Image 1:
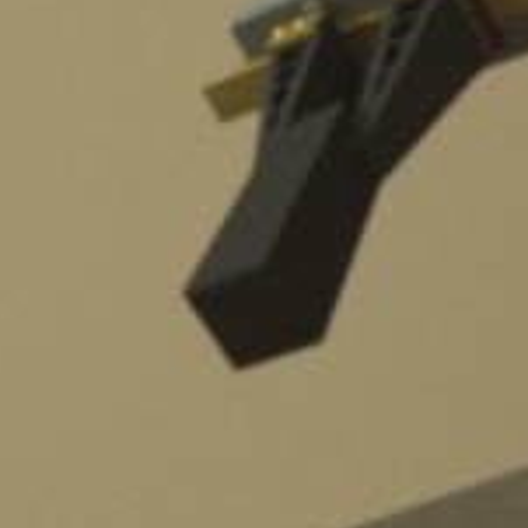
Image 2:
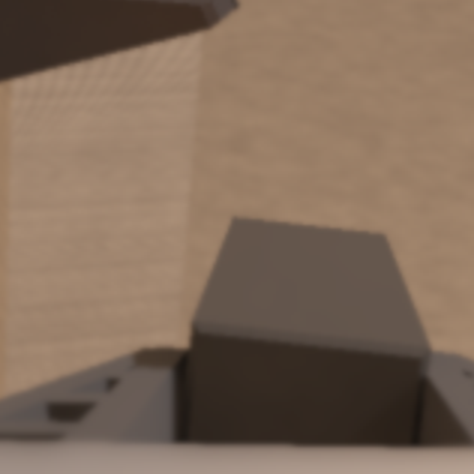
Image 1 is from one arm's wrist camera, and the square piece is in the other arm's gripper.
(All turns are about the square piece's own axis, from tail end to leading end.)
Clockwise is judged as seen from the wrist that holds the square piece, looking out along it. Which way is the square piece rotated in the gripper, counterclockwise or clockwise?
Clockwise
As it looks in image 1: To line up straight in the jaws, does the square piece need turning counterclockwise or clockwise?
Clockwise
